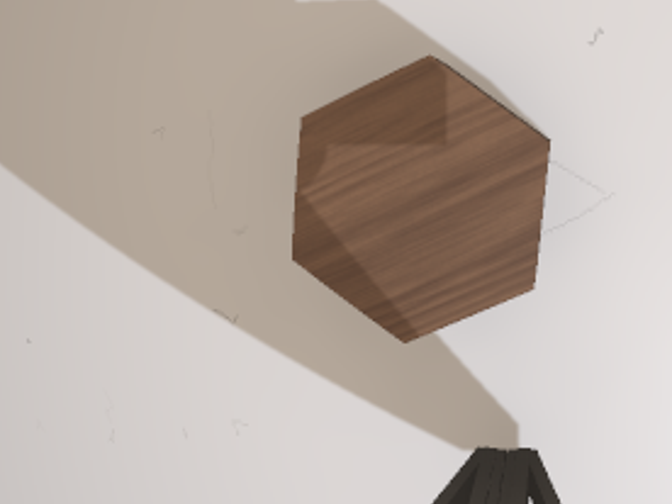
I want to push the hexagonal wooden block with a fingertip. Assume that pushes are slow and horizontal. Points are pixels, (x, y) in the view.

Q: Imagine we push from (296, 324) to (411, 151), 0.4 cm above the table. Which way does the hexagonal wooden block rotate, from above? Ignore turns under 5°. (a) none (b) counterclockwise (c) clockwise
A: c
